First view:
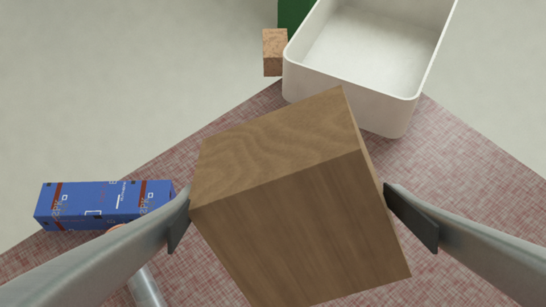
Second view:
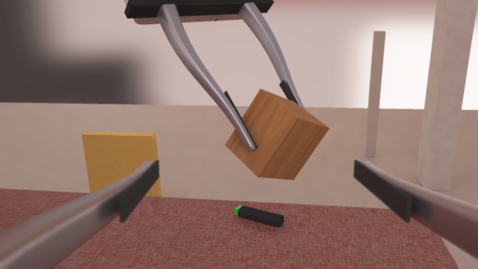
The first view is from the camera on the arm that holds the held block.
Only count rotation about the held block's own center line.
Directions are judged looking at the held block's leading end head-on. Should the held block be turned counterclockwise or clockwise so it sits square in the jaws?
counterclockwise
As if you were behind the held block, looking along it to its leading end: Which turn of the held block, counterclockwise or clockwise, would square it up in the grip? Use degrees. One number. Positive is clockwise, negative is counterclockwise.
24.0
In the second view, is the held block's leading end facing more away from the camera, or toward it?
toward
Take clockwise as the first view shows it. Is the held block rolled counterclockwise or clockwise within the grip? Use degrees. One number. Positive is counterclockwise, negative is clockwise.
24.0
